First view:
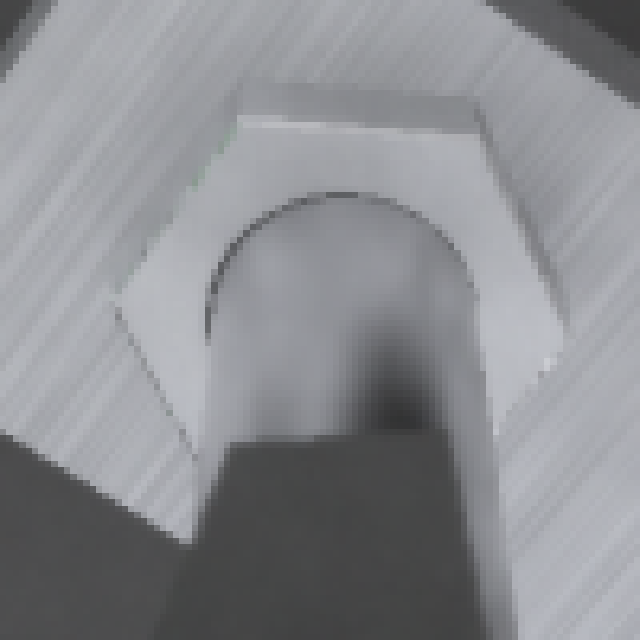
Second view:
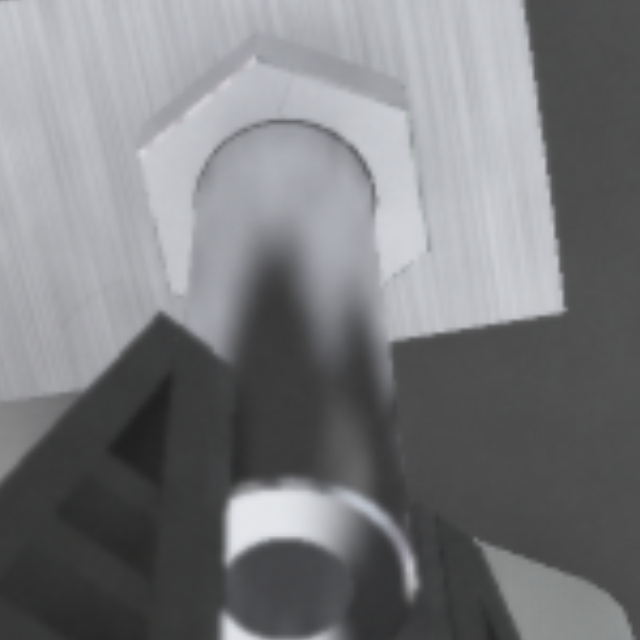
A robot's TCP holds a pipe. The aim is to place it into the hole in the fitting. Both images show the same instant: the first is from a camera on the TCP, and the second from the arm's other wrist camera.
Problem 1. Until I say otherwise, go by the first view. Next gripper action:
It's lined up and straight, so slide it straight in.
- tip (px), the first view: (344, 321)
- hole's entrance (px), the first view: (341, 320)
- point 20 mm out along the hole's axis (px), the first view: (344, 459)
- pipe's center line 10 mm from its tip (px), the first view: (346, 386)
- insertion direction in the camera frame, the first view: [0.03, -0.40, 0.91]
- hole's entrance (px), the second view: (285, 203)
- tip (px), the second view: (284, 205)
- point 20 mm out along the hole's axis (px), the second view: (285, 297)
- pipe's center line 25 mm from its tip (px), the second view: (285, 326)
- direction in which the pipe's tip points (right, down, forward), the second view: [0.05, -0.41, 0.91]
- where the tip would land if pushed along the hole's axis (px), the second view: (284, 205)
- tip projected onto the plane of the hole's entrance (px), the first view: (344, 320)
